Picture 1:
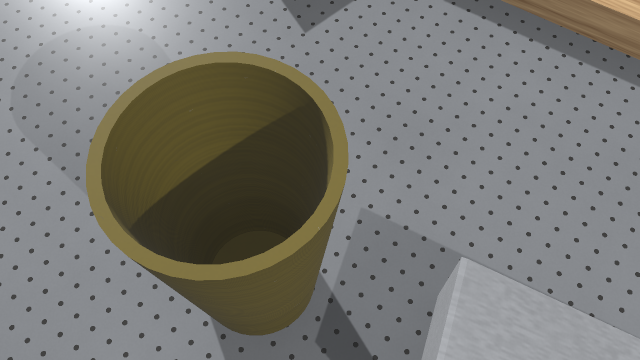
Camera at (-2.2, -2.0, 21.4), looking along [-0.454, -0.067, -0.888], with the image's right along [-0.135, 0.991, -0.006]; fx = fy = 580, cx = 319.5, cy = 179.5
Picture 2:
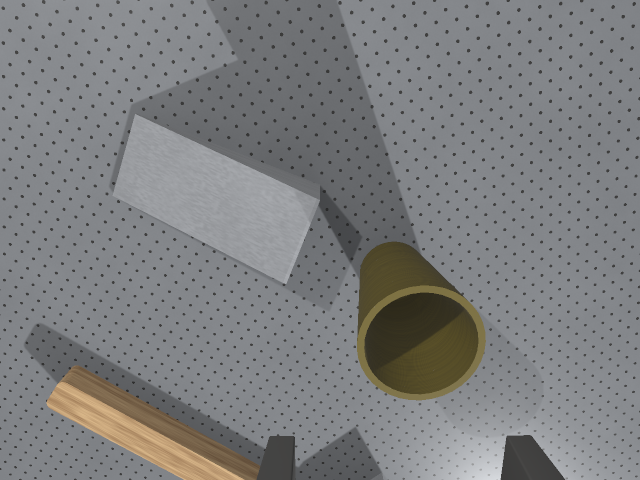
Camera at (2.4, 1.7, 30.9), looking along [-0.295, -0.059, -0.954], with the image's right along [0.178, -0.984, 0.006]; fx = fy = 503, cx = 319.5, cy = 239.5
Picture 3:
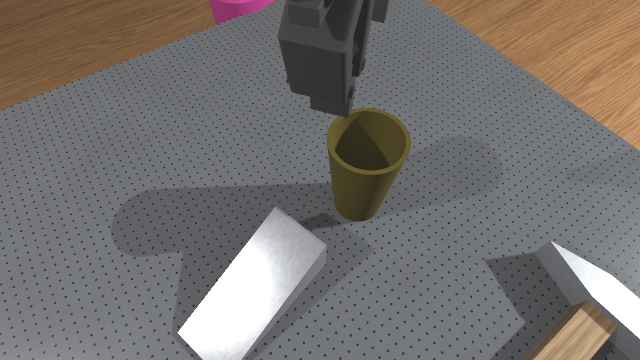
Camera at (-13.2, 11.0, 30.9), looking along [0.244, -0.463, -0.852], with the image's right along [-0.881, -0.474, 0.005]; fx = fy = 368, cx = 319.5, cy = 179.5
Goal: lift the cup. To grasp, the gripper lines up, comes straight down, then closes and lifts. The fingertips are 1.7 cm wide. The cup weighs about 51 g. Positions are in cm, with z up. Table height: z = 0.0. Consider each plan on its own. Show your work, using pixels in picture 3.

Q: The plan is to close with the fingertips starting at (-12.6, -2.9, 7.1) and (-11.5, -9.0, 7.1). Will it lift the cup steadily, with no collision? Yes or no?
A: Open fingertips: (401, 203) and (416, 139)
Their height above the table: 7.1 cm
Way in: clear.
The fingers overlap it by 2.4 cm from their tips.
They only catch its edge, so the first finger pushes it aside.
Answer: No

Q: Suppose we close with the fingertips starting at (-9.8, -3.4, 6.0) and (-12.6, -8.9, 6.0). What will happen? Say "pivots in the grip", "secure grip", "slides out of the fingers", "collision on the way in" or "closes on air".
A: Open fingertips: (366, 190) and (425, 154)
Their height above the table: 6.0 cm
Way in: a finger hits the cup at (367, 174).
Answer: collision on the way in
